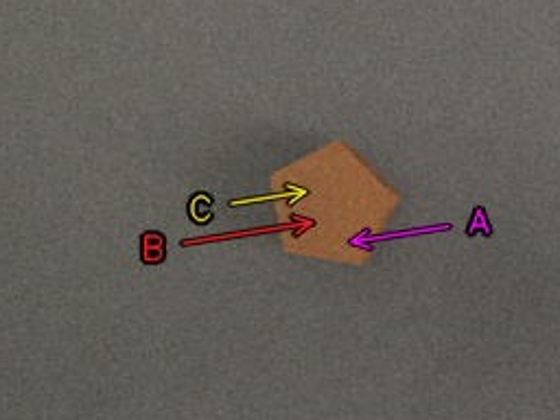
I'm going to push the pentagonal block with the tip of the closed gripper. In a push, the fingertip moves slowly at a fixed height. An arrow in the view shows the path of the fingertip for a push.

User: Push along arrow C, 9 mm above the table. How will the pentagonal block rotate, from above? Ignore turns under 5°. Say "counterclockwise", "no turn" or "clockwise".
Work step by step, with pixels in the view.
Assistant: The push goes from (231, 203) to (305, 191).
In the view, it goes mostly right.
The center of mass is at (333, 205).
The push's line passes above the center of mass.
Pushing right, above the center of mass, turns it clockwise.
Answer: clockwise
